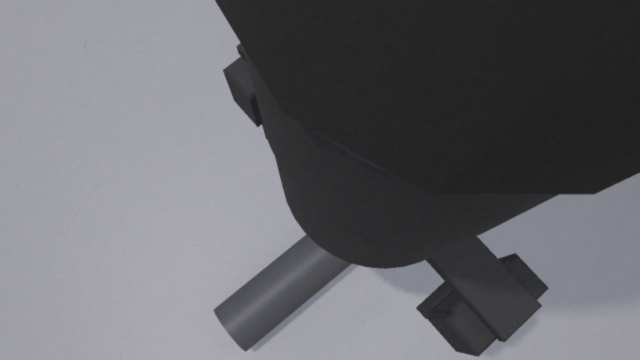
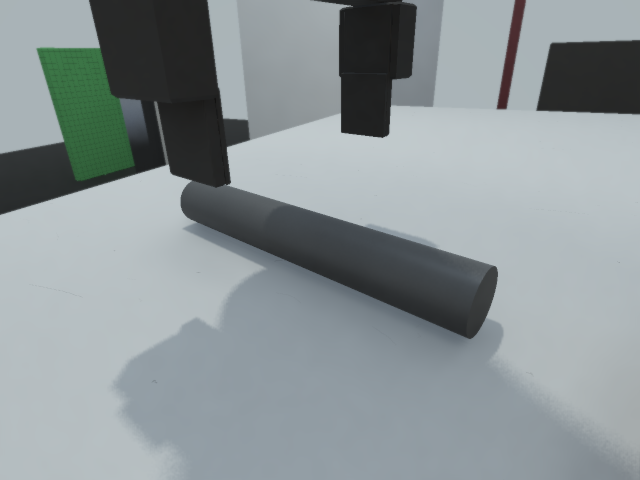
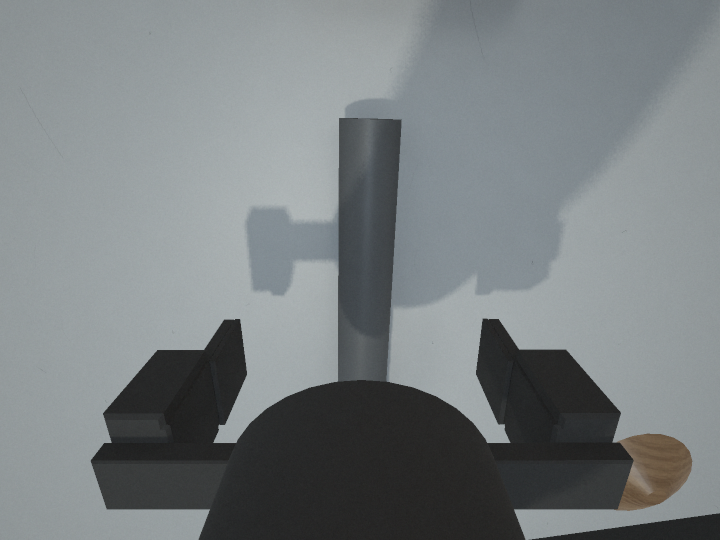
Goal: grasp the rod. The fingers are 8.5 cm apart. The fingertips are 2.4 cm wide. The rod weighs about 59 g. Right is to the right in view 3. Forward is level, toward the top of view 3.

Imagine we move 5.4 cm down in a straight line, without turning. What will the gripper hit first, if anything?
The table
